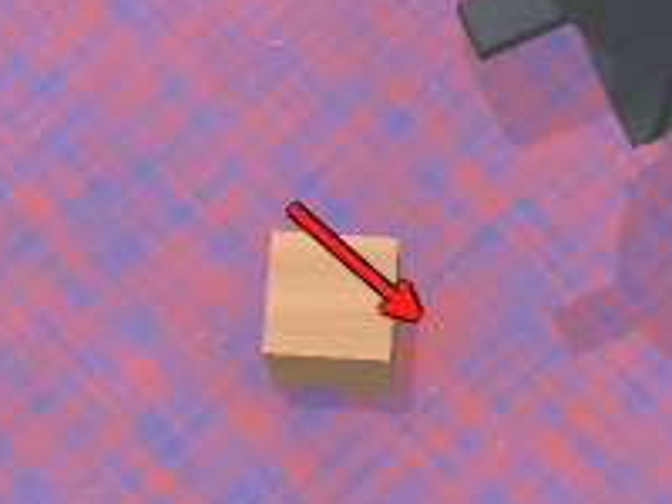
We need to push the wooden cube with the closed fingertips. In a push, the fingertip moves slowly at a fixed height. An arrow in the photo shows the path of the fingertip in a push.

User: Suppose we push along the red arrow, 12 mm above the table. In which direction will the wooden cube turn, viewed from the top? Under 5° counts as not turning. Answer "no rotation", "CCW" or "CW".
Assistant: CW
